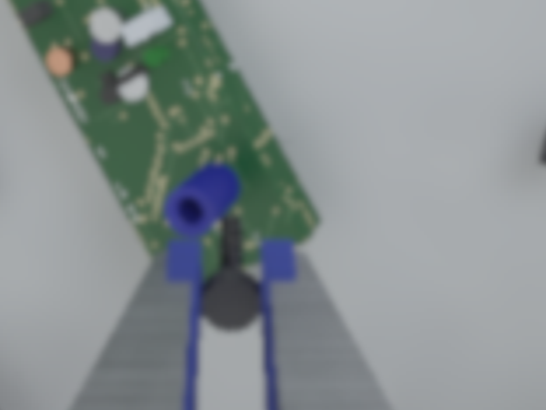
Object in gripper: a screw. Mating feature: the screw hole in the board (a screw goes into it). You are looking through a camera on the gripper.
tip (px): (231, 223)
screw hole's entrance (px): (189, 212)
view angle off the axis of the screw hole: 29 deg
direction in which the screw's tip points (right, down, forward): [0.00, -0.38, 0.93]
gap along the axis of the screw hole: 1 mm
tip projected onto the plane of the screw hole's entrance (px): (233, 220)

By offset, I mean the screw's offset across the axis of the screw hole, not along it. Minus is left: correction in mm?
-8 mm

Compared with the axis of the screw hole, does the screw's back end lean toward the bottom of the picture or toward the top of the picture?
down

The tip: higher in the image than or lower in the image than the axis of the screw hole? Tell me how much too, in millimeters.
1 mm lower

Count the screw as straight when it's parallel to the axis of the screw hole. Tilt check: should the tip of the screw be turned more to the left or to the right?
right

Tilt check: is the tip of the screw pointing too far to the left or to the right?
left
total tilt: 21 deg
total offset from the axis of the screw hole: 8 mm
